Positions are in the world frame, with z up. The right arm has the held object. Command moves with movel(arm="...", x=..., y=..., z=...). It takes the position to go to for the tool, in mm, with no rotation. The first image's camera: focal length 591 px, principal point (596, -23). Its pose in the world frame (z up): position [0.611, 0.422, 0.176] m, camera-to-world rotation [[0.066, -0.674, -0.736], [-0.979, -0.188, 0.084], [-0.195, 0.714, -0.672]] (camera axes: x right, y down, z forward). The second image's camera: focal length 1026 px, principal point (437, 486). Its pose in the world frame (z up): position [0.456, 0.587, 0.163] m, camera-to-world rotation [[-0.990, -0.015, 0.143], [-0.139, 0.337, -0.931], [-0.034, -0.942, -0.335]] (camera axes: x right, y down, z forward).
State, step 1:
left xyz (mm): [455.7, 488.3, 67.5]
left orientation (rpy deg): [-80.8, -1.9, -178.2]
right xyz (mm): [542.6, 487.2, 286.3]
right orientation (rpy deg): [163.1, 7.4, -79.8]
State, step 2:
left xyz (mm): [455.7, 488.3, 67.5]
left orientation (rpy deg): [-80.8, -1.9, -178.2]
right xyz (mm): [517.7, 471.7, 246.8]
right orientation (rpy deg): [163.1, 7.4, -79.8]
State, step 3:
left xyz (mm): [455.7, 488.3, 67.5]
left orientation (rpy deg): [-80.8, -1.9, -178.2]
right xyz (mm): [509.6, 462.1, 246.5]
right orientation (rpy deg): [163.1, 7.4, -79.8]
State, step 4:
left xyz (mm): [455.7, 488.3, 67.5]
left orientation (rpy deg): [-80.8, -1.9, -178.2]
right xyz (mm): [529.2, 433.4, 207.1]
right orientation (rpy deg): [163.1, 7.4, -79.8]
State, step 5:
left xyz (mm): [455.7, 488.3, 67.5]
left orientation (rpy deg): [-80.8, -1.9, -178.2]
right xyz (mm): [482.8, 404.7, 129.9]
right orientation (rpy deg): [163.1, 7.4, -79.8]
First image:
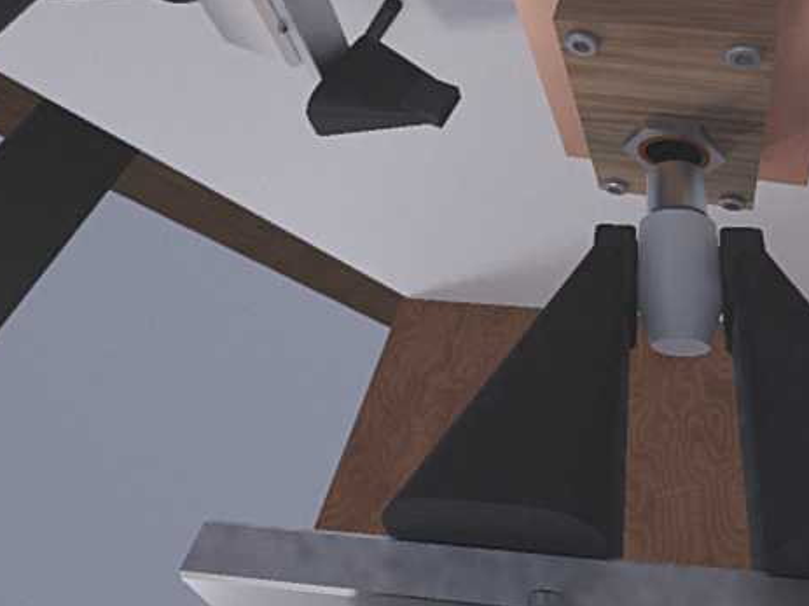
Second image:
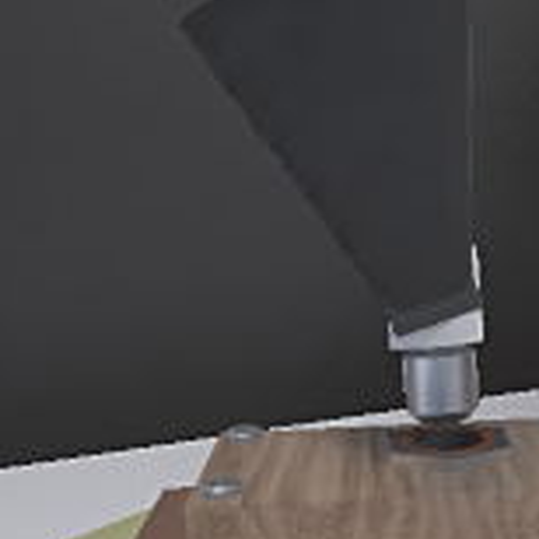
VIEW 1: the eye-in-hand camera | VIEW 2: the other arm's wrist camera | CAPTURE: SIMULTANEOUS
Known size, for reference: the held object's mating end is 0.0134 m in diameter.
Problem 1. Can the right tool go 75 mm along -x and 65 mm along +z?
movel(arm="right", x=407.8, y=404.7, z=194.9)

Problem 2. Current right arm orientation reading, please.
[163.1, 7.4, -79.8]
